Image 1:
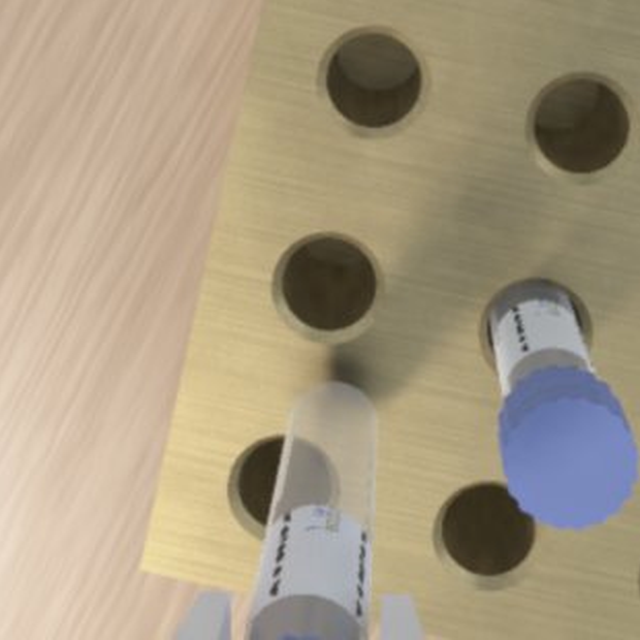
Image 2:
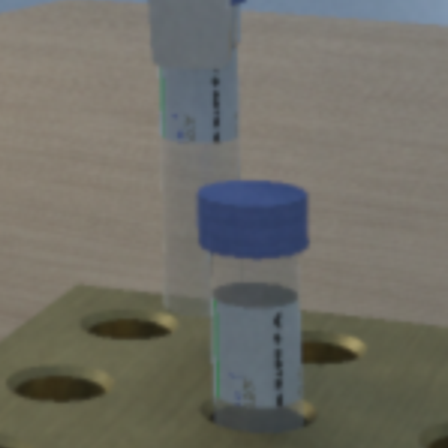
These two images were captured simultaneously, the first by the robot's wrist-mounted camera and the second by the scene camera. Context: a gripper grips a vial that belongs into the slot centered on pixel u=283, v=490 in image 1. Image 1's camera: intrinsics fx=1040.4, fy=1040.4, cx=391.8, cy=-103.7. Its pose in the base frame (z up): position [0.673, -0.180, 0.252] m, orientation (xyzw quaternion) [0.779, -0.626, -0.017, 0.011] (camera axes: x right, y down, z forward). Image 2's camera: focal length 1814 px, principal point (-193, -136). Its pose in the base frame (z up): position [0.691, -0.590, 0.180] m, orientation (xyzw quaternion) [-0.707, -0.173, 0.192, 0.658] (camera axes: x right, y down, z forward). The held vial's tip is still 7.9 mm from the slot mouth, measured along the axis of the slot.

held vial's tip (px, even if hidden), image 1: (334, 422)
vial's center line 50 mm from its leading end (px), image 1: (311, 599)
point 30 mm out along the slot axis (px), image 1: (264, 591)
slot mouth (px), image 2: (129, 324)
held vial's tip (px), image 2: (203, 309)
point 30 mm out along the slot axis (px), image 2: (124, 201)
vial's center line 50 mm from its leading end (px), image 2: (198, 95)
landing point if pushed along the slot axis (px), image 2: (204, 343)
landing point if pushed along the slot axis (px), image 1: (336, 402)
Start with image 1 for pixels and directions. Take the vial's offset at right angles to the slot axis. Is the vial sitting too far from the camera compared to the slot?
No
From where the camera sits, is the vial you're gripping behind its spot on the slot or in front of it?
In front
